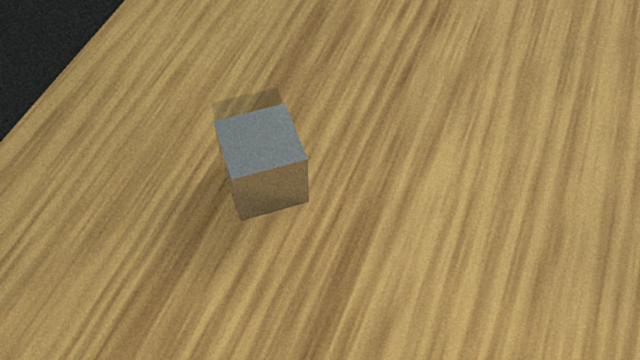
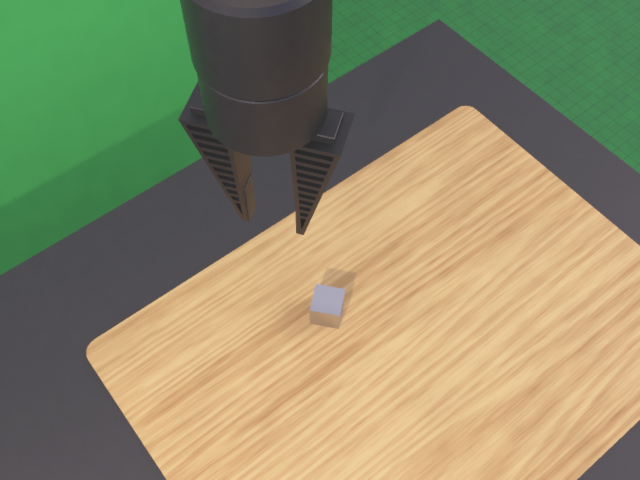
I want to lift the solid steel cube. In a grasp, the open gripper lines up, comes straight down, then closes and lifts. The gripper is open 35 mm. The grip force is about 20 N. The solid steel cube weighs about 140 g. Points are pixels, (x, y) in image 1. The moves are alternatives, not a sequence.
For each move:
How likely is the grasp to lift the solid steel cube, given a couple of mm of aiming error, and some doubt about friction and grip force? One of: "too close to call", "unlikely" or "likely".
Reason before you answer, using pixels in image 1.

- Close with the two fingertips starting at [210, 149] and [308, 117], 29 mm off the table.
Way in: clear.
Between the pads: nothing. They close 3 mm short of it.
Answer: unlikely

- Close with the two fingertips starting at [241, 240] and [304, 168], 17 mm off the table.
Way in: a finger hits the solid steel cube at [288, 143].
Answer: unlikely

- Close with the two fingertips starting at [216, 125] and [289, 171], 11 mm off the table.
Way in: a finger hits the solid steel cube at [297, 135].
Answer: unlikely
